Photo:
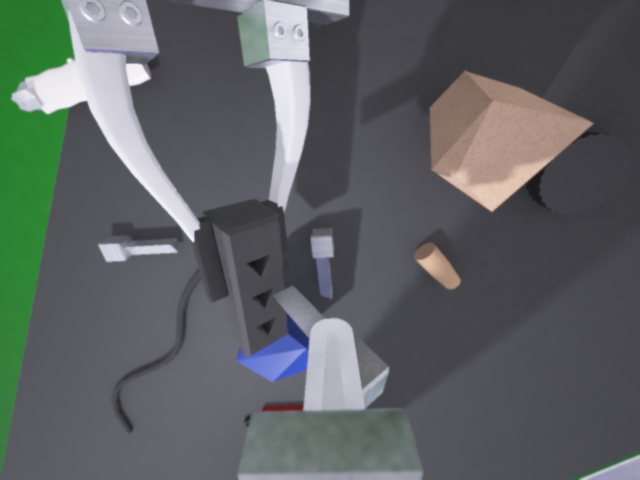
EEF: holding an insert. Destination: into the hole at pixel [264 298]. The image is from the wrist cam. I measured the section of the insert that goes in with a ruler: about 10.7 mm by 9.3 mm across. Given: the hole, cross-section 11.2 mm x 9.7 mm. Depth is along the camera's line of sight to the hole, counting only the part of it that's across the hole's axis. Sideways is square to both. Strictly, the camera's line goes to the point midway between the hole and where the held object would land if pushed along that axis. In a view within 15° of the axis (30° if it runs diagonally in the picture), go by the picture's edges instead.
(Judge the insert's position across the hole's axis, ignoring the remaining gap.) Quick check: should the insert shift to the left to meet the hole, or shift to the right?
It should shift to the left.
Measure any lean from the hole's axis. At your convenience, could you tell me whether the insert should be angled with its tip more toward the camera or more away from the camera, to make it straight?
Away
